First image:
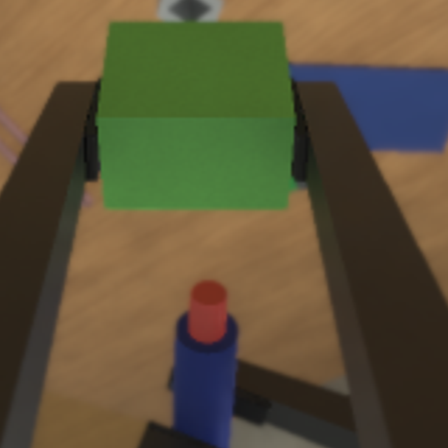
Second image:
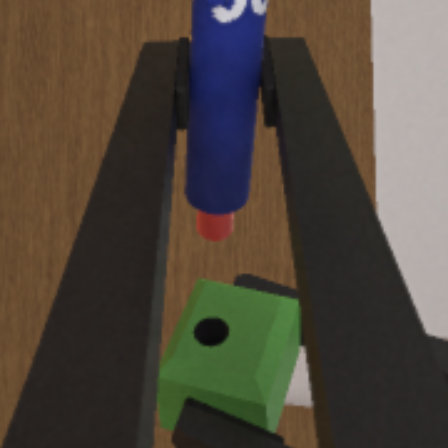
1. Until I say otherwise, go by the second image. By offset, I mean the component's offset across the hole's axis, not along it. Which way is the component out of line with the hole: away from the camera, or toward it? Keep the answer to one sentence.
It is out of line toward the camera.
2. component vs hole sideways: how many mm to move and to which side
1.6 mm, left
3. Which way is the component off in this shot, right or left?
It's off to the right.
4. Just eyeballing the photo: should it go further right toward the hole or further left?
It should go further left.
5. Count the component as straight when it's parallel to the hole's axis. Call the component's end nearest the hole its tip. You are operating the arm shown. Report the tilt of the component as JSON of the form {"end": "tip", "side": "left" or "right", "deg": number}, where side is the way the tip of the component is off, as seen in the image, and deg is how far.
{"end": "tip", "side": "left", "deg": 6}
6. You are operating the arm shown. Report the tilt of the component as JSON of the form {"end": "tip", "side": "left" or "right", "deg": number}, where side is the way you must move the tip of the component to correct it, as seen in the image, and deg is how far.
{"end": "tip", "side": "right", "deg": 6}
